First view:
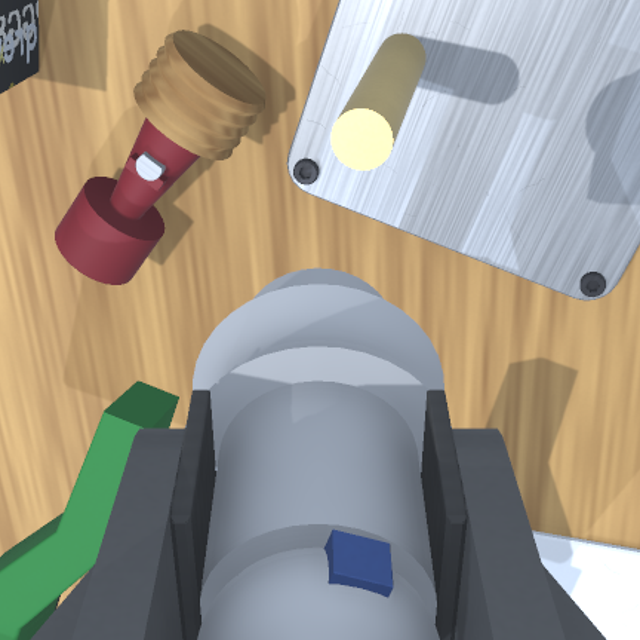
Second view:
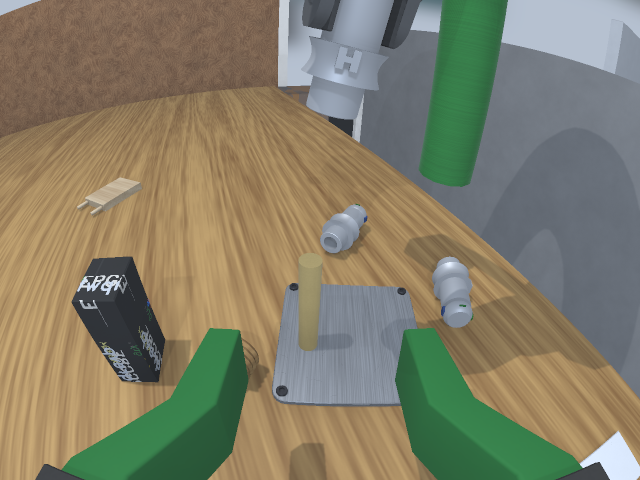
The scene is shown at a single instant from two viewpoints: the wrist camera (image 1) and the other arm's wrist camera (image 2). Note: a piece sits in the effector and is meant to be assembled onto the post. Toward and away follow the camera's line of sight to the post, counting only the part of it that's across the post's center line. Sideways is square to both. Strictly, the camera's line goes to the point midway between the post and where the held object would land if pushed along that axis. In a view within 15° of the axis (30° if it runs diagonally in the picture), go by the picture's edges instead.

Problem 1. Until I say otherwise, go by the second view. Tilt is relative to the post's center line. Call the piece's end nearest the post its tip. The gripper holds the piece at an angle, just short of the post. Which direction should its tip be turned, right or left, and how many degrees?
Right, 11 degrees
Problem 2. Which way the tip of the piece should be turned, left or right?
It should be turned to the right.
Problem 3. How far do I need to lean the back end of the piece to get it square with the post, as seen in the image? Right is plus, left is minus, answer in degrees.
-11°
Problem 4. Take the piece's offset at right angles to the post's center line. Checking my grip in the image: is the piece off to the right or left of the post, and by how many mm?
Right, 5.4 mm
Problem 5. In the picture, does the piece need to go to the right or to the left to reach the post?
It needs to go to the left.
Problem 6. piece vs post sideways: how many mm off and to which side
5.4 mm, right
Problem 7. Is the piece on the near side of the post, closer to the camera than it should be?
Yes
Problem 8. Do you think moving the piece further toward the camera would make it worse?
Yes
